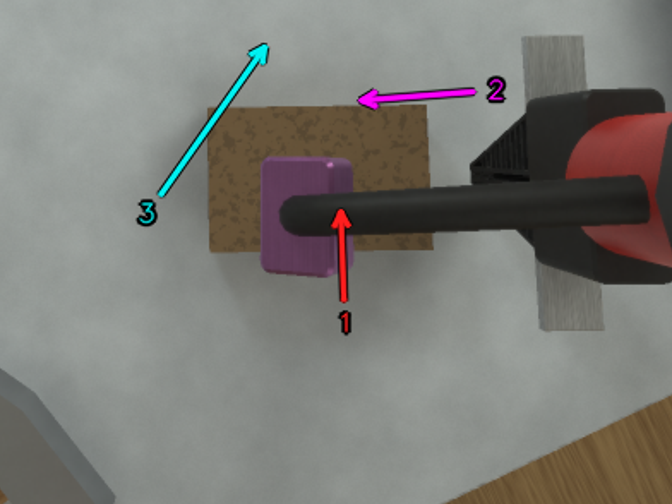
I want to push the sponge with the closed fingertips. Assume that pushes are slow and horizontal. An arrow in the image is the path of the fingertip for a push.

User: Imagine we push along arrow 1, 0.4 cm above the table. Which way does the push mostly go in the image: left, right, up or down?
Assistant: up

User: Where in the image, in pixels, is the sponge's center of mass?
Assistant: (315, 176)

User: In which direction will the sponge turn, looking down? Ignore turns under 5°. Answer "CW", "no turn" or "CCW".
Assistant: CCW
